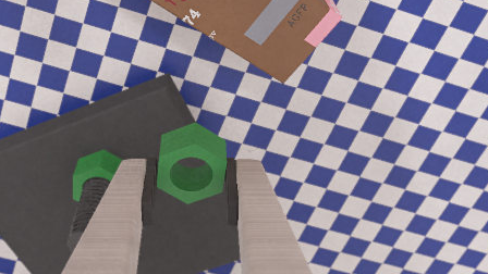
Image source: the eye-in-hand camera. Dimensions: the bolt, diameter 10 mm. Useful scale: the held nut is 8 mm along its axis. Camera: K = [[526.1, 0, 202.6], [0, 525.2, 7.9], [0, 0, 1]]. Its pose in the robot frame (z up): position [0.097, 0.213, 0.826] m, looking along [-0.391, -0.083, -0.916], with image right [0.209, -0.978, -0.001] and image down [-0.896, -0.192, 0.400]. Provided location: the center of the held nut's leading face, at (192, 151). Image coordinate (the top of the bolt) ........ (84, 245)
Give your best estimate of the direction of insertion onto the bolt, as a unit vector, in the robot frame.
[0.00, 0.00, -1.00]

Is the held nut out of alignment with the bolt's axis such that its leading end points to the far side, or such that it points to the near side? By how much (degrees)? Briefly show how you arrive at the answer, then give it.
If it were straight, the held nut would be seen about 39° from end-on
It's seen about 39° from end-on
Its back end leans 39 - 39 = 0°
Final answer: 0°

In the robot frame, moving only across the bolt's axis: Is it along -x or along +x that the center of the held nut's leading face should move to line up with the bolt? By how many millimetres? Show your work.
Move right ≈ -24.3 mm, along [0.04, -1.00, 0.00]
Move to the far side ≈ 37.4 mm, along [-1.00, -0.04, 0.00]
x: -24.3 × 0.04 + 37.4 × -1.0 = -38.4 mm
Final answer: 38.4 mm -x

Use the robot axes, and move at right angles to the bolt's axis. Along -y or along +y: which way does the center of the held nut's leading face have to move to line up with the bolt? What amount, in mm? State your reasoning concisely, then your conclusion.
Move right ≈ -24.3 mm, along [0.04, -1.00, 0.00]
Move to the far side ≈ 37.4 mm, along [-1.00, -0.04, 0.00]
y: -24.3 × -1.0 + 37.4 × -0.04 = 22.8 mm
Final answer: 22.8 mm +y

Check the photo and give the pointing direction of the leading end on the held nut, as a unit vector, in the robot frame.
[0.00, 0.00, -1.00]

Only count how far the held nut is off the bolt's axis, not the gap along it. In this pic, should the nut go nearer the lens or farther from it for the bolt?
Farther

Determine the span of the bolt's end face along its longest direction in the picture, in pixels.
35

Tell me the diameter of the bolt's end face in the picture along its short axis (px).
25

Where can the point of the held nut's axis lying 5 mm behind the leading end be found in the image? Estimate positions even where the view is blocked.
(191, 164)

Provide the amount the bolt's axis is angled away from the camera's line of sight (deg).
49

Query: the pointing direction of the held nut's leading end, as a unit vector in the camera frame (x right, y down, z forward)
[0.00, -0.40, 0.92]

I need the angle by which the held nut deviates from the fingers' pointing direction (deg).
2

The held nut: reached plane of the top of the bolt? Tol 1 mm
yes

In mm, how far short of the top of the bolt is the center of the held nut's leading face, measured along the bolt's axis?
0.2 mm

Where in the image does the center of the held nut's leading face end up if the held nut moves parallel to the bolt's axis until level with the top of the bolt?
(192, 151)
